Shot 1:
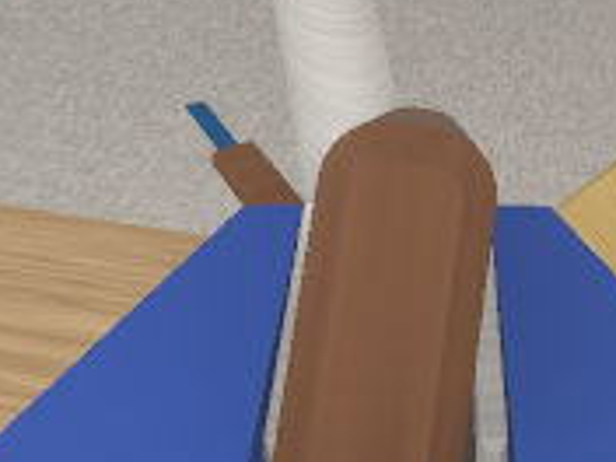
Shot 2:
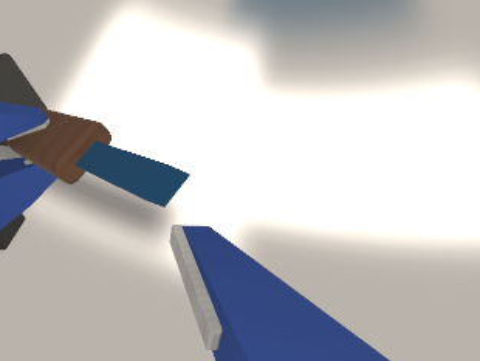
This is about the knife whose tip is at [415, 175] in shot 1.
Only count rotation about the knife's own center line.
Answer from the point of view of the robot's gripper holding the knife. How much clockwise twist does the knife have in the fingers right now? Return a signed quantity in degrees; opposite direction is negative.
8
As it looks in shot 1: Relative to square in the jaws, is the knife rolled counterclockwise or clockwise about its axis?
clockwise
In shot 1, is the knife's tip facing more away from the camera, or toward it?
away
